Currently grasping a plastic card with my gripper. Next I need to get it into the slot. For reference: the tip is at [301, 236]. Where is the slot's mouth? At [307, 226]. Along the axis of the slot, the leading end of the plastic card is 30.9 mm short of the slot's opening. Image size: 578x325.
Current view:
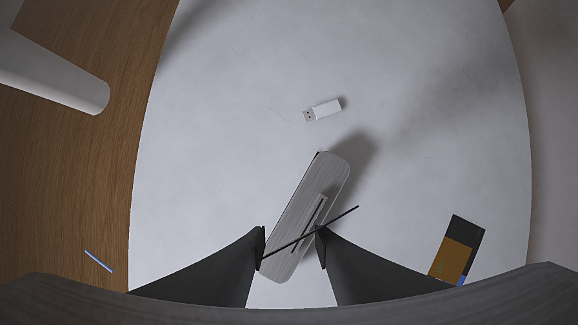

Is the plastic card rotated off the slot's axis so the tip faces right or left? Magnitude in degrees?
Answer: 1 degree right

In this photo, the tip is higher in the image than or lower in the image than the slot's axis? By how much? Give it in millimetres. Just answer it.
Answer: 3.5 mm lower

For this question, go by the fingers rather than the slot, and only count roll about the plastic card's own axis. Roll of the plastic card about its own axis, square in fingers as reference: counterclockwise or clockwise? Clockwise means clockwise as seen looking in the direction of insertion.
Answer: counterclockwise

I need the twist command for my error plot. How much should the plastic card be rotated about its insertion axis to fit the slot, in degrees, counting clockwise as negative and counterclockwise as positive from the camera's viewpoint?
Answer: 32°

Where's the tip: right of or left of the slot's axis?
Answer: left

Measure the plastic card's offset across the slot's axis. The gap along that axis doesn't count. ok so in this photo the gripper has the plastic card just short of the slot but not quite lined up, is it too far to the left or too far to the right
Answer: too far to the left

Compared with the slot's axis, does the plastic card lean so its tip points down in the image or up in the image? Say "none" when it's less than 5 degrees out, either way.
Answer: down

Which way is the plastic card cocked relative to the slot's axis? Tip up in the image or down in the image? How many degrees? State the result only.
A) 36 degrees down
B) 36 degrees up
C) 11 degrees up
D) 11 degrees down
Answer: D

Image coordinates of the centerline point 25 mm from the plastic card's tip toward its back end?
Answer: [301, 236]

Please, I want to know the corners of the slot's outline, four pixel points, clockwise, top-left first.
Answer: [321, 198], [323, 199], [292, 252], [291, 251]

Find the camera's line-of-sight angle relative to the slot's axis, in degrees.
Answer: 9

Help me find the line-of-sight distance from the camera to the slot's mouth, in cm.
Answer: 22.9 cm

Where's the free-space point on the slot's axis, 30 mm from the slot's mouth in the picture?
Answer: [309, 231]

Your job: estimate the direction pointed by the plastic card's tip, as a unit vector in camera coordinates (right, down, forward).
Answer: [0.03, 0.28, 0.96]

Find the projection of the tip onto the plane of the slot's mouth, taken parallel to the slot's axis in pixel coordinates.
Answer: [299, 230]

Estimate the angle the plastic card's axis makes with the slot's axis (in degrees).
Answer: 11
